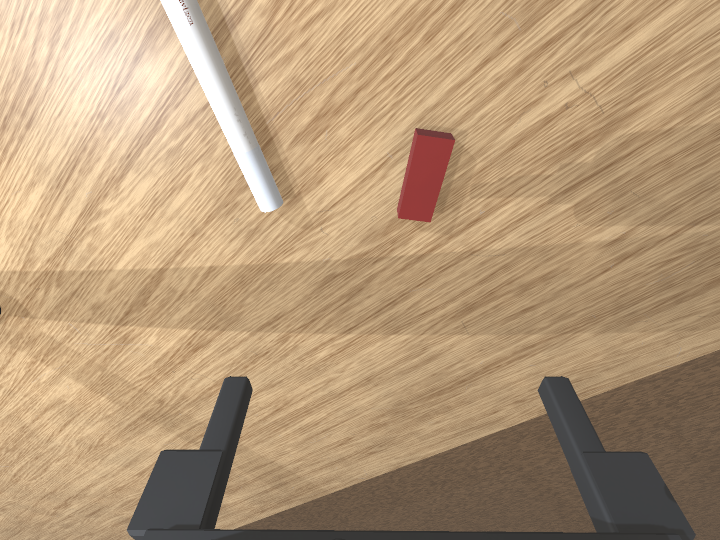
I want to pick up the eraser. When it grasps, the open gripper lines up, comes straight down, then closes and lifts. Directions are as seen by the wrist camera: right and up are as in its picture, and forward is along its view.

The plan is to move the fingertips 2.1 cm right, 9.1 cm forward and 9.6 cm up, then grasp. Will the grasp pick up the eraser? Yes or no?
No
